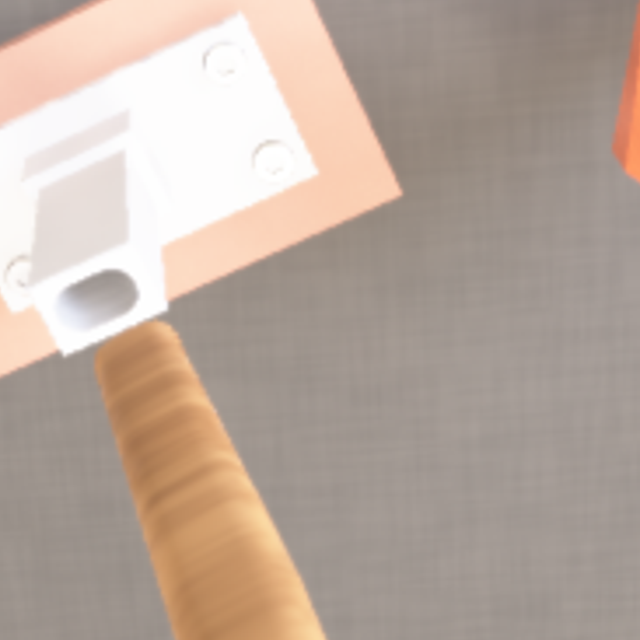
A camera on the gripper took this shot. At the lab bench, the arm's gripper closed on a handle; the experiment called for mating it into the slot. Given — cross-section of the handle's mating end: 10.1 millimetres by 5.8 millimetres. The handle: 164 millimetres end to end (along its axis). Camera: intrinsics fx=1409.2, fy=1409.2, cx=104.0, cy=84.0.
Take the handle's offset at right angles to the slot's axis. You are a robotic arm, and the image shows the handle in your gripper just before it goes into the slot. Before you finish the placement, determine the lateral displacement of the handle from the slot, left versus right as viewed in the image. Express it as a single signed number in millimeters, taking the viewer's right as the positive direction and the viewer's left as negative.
+4 mm
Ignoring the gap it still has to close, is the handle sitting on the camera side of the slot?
Yes
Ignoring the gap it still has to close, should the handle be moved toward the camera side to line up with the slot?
No
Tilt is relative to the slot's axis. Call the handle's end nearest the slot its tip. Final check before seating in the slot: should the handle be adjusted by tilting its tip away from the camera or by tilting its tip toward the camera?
It should be adjusted by tilting its tip 9° toward the camera.
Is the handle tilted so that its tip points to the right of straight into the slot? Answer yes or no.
no
